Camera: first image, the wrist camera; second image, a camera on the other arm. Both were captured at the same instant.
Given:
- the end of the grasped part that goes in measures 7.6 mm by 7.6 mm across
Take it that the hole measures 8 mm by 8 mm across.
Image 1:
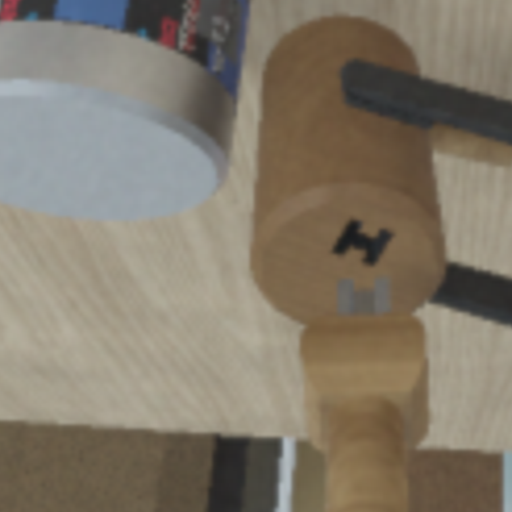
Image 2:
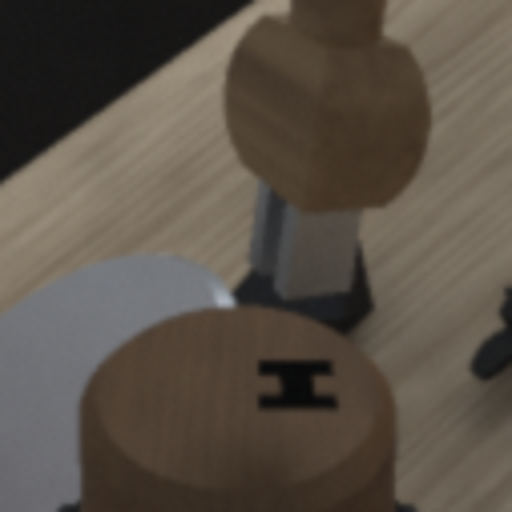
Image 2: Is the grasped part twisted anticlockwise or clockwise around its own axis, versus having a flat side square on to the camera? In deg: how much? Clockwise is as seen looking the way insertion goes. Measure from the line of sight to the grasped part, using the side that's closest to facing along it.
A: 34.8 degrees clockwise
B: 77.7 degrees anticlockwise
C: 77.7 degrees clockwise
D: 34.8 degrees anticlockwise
D
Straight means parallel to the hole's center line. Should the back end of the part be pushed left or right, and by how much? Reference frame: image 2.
Left, 7.0°
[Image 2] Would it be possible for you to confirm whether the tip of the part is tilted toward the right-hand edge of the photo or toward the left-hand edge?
It is tilted toward the left-hand edge.
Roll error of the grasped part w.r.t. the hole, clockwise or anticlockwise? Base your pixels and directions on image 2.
anticlockwise
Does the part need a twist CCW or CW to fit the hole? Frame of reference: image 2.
It needs a 27.5° twist CW.
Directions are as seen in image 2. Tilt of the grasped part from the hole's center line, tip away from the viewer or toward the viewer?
toward
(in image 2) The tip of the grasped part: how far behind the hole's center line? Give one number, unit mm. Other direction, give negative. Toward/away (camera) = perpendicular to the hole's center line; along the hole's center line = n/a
0
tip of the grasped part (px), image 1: (364, 298)
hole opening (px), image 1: (362, 242)
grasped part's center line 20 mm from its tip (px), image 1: (365, 389)
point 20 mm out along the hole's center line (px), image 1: (367, 337)
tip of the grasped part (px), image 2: (298, 278)
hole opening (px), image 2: (296, 384)
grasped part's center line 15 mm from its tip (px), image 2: (318, 137)
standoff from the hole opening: 12 mm
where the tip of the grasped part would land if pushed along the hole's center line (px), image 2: (296, 383)
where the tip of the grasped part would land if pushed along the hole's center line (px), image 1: (361, 242)
